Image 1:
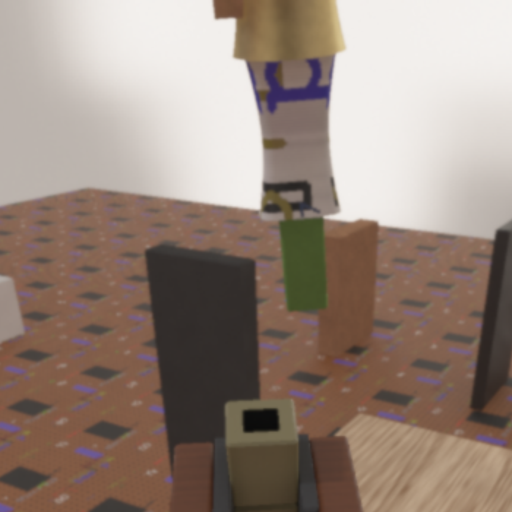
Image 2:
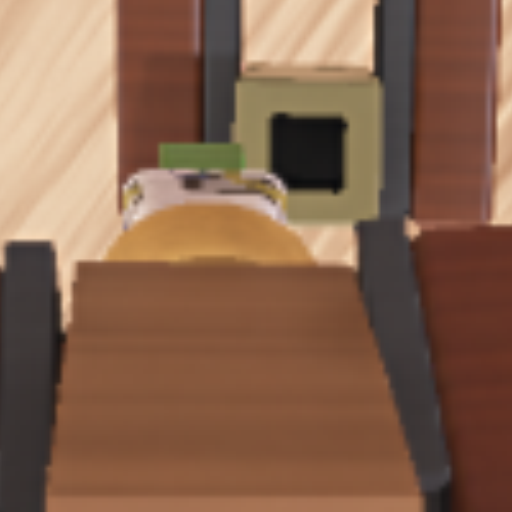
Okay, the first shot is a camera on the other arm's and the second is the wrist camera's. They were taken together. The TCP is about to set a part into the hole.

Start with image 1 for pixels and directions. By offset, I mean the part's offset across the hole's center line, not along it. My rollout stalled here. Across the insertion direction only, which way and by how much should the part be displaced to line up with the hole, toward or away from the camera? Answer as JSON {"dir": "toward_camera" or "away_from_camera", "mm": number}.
{"dir": "toward_camera", "mm": 0.8}
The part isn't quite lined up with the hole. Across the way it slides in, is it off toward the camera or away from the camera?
away
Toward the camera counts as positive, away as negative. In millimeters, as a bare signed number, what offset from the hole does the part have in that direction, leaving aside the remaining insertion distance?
-0.8
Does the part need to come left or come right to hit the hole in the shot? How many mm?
Left, 6.7 mm
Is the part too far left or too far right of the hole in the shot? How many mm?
Right, 6.7 mm
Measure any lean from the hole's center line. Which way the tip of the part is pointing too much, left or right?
It points too much to the right.
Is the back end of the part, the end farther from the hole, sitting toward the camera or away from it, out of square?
Away from it
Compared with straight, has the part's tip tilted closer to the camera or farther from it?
Closer to the camera.
